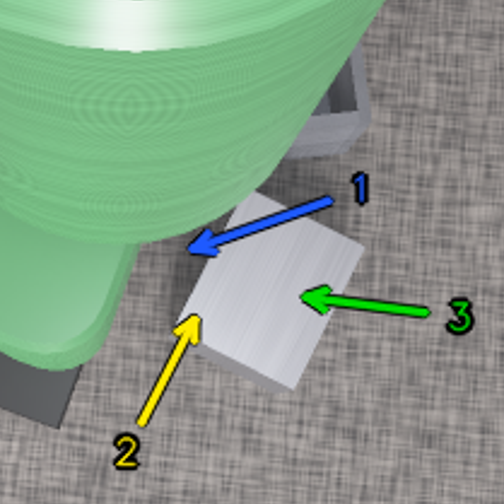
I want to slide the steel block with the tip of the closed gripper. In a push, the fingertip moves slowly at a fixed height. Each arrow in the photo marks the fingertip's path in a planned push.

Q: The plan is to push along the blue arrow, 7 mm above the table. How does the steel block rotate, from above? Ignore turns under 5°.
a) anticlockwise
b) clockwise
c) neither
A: a
